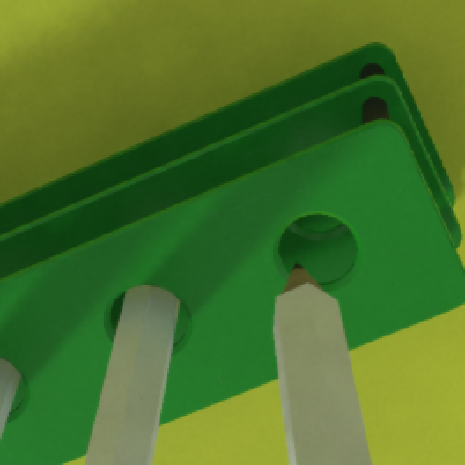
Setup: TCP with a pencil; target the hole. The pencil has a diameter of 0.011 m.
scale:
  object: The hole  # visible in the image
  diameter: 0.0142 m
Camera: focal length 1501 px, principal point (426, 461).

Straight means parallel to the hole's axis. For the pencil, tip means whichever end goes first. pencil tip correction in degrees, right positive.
5
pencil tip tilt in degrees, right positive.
-5
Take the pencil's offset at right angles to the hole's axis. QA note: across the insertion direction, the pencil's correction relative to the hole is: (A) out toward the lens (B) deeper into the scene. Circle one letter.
B
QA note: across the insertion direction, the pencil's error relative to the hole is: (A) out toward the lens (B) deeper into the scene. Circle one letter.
A
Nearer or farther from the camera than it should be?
nearer
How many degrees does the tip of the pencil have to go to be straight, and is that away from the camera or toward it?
3°, toward the camera
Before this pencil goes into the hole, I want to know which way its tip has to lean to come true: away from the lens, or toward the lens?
Toward the lens
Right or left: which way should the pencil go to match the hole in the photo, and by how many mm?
Right, 3.5 mm
